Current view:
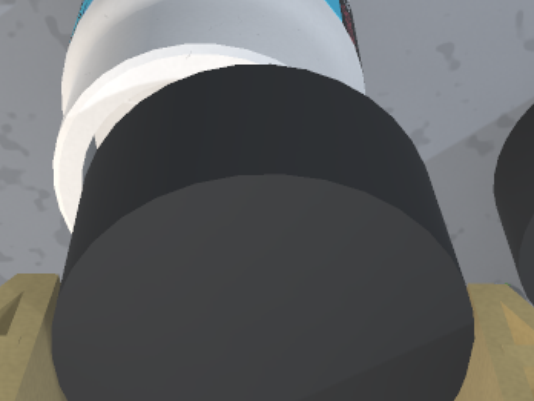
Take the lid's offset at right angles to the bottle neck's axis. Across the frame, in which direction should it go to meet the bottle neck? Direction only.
left
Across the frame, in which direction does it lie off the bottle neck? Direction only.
right
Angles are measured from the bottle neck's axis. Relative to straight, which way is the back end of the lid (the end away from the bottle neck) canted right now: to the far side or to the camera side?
Camera side
